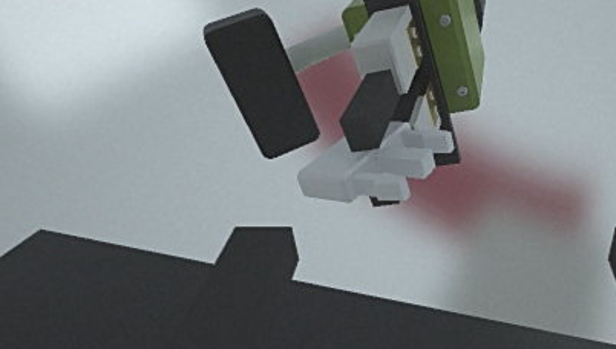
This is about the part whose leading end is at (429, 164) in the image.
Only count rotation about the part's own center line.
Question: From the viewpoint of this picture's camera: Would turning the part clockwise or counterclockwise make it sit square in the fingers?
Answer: counterclockwise
